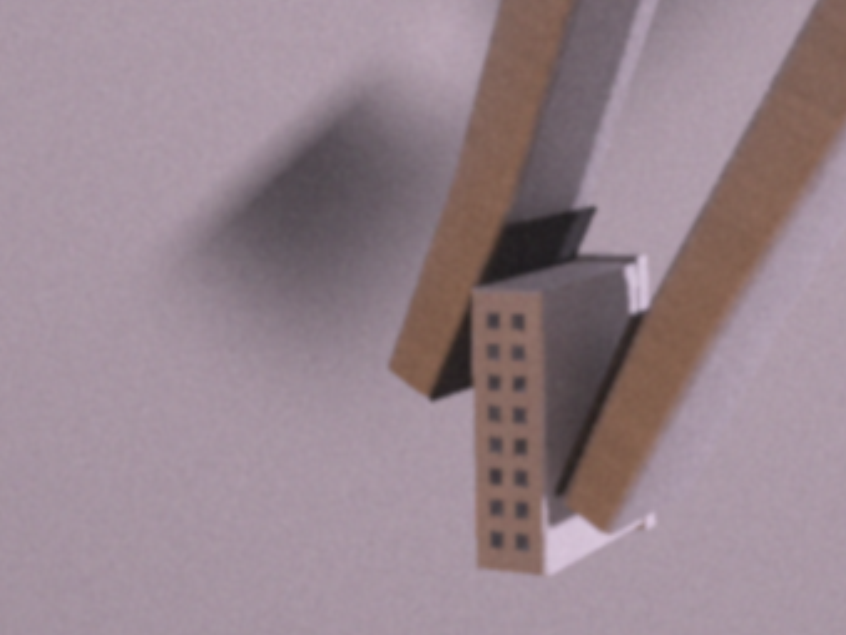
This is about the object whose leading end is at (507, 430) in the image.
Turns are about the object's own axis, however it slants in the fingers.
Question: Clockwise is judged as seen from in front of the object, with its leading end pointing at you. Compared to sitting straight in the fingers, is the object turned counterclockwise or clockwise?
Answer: Counterclockwise
